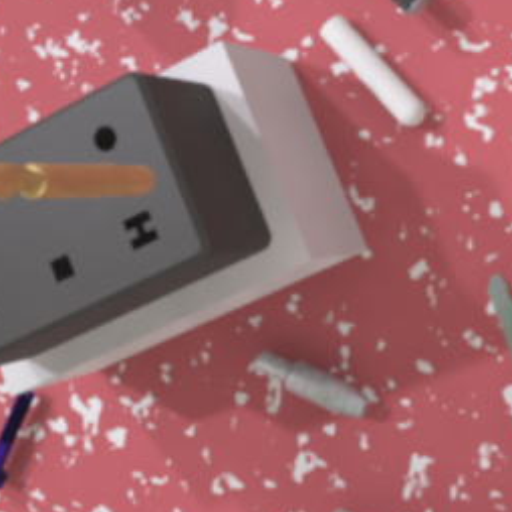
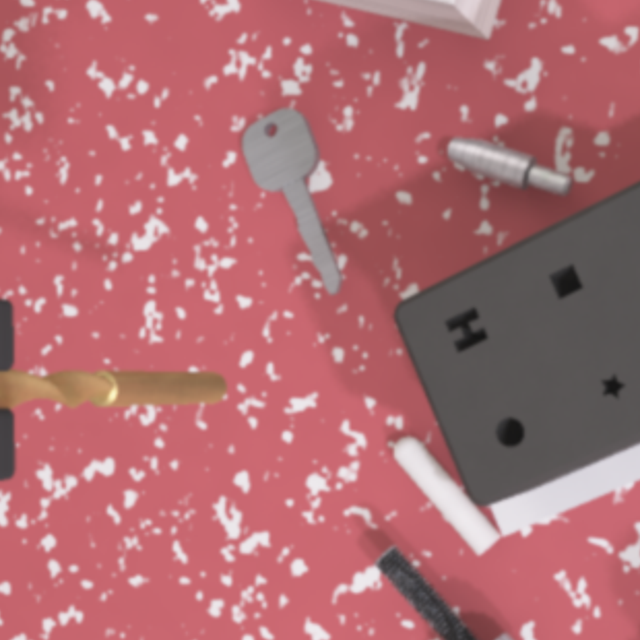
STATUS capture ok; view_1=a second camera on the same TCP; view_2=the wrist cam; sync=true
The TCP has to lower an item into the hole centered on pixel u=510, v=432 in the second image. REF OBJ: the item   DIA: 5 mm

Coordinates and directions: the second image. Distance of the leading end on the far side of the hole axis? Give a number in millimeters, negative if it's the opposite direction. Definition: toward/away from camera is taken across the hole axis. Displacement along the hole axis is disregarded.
35

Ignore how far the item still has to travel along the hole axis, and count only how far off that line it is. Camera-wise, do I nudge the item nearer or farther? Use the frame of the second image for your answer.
nearer
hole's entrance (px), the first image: (105, 138)
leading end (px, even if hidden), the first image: (142, 180)
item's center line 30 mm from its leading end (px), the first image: (30, 181)
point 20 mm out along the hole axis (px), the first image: (49, 135)
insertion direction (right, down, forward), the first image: [0.33, 0.00, 0.95]
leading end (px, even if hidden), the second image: (214, 387)
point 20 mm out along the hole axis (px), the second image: (478, 437)
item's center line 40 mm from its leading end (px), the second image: (51, 389)
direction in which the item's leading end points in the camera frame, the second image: [0.33, 0.00, 0.95]
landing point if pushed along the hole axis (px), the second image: (334, 386)
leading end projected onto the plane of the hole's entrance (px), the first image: (259, 179)
